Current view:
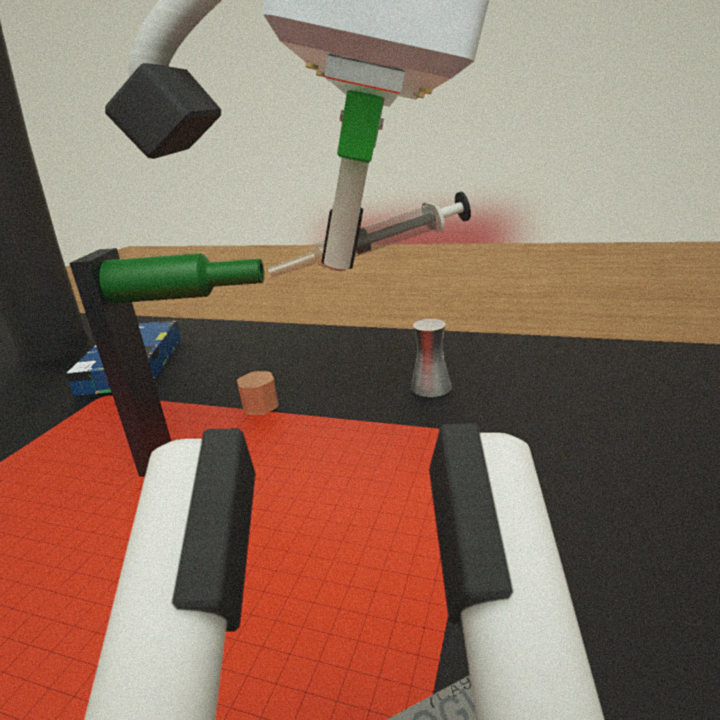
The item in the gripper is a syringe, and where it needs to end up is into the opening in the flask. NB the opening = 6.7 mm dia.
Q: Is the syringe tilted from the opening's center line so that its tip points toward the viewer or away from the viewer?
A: toward
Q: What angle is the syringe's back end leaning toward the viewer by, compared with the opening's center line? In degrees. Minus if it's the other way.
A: -13
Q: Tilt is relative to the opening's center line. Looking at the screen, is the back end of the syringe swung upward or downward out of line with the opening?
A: upward
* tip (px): [269, 272]
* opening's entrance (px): [261, 270]
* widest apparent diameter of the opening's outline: 15 px
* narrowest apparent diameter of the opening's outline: 4 px
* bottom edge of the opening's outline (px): [262, 278]
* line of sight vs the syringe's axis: 90°
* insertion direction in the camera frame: [-1.00, 0.06, 0.06]
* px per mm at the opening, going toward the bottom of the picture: 2.3
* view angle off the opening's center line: 76°
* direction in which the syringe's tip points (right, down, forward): [-0.93, 0.34, -0.11]
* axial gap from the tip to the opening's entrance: 3.3 mm
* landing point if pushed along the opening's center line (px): [262, 273]
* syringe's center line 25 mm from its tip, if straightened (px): [325, 268]
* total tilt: 19°
